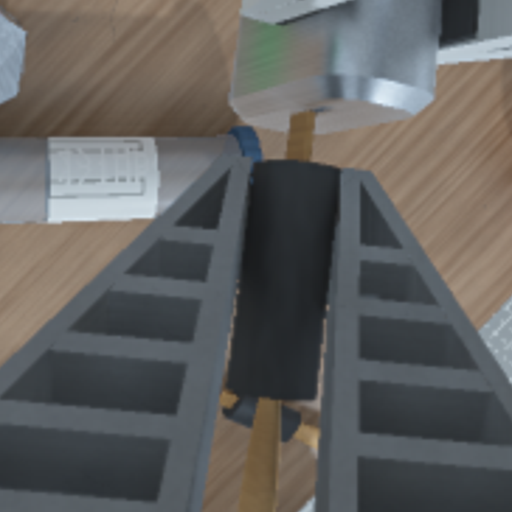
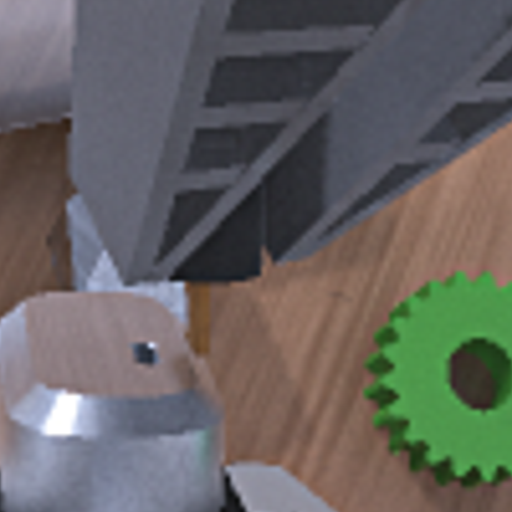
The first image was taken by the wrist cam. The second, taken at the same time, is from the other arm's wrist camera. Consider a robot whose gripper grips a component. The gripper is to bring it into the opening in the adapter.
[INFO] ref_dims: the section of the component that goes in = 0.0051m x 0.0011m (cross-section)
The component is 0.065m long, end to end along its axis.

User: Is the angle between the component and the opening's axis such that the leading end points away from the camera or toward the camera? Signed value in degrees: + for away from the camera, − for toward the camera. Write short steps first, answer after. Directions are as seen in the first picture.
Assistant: If it were straight, the component would be seen about 79° from end-on
It's seen about 80° from end-on
Its rear end leans 80 - 79 = 1° away from the camera, so its leading end points toward the camera
=> -1

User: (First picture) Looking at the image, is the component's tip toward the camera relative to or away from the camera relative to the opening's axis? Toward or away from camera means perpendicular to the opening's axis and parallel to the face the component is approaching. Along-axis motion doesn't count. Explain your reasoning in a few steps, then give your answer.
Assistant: The first picture: leading end at x=303, y=113, opening at x=319, y=110
The second picture: leading end at x=196, y=346, opening at x=147, y=353
Let g be the gap along the axis, d the offset away from the first picture's camera, and s the offset to the right in the first picture
s ≈ -2.0 mm
In the first picture it looks 0.5 mm out along the axis: 0.98 g + 0.2 d = 0.5
In the second picture it looks 4.0 mm across the axis (right is positive): -0.6 d - 0.8 s = 4.0
Solving: g = 1.3 mm, d = -4.0 mm
=> toward

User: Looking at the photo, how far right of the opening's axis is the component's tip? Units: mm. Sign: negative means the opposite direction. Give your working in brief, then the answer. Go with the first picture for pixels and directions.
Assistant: Leading end at x=303, y=113, opening at x=319, y=110
Gap along the axis ≈ 1.3 mm
Pushed straight in, it lands at x=304, y=103
Its miss has a component of 15.5 px left
Scale that way ≈ 7.83 px/mm
Offset = 15.5 / 7.83 = 2.0 mm
=> -2.0

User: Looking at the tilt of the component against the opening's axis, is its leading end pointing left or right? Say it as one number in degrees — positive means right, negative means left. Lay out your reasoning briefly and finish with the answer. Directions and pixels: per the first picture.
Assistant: Leading end at x=303, y=113
30 mm back along its center line: x=274, y=358
If it were straight, that would be at x=275, y=358
The difference has a component of 1.3 px left
At about 8.43 px/mm, that's 1.3 / 8.43 = 0.2 mm
Its rear end leans asin(0.2 / 30) = 0° that way
=> 0

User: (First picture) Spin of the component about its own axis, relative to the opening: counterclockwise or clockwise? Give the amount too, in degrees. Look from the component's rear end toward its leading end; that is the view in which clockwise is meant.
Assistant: Hard to tell from this view: somewhere between 9° clockwise and 21° counterclockwise. A closer look or another angle would help.
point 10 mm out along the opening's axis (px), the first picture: x=310, y=186
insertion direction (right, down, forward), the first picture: [0.10, -0.97, 0.21]
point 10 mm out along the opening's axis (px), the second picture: x=150, y=233
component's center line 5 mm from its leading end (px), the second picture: x=198, y=286
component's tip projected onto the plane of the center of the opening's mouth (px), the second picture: x=196, y=362

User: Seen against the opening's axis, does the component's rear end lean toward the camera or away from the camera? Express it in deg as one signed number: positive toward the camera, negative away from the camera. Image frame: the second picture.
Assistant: -1
